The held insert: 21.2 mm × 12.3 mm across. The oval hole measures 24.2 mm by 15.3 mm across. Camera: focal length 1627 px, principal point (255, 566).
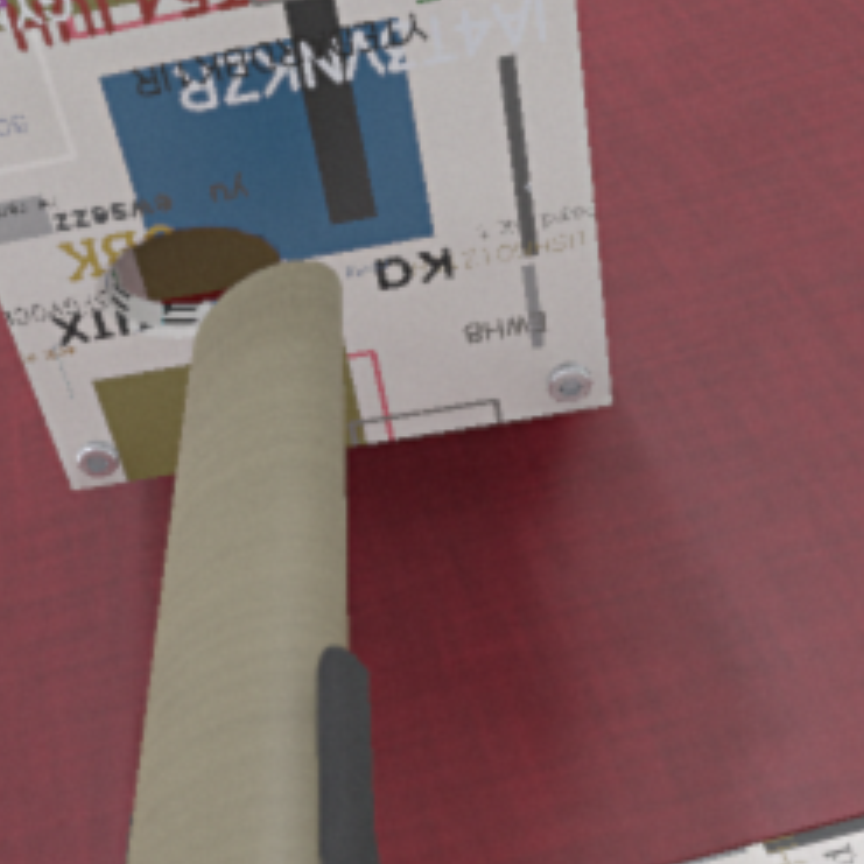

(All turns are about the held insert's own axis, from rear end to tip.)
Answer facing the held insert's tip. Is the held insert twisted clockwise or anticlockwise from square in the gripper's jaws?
Anticlockwise

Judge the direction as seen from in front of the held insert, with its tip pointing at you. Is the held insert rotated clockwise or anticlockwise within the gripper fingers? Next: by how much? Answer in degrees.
Anticlockwise, 8.4 deg
